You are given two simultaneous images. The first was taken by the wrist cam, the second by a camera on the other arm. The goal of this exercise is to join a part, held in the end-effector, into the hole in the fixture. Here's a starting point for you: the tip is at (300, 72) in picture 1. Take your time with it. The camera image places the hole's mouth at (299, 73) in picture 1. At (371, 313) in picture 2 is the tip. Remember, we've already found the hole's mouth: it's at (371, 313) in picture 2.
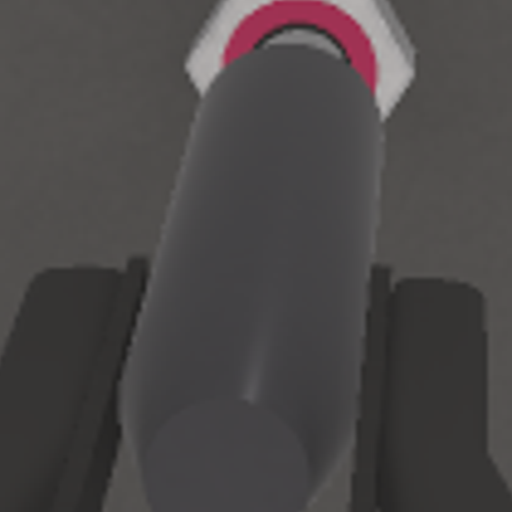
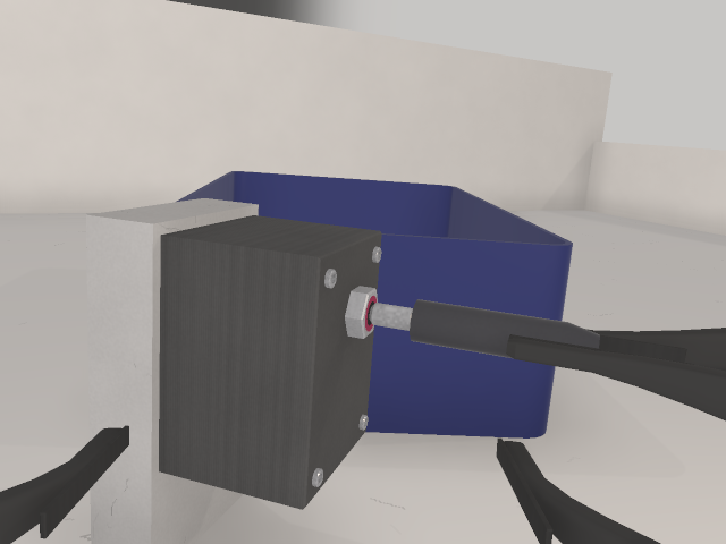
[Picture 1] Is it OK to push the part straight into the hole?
Yes. It's lined up and straight, so push it straight in.
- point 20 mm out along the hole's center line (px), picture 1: (275, 194)
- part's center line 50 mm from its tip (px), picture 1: (231, 447)
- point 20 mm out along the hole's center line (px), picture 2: (451, 326)
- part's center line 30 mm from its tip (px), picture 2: (494, 333)
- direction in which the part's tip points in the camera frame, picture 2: [-0.95, -0.14, 0.30]
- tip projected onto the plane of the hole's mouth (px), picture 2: (371, 313)
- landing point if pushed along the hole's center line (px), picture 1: (300, 71)
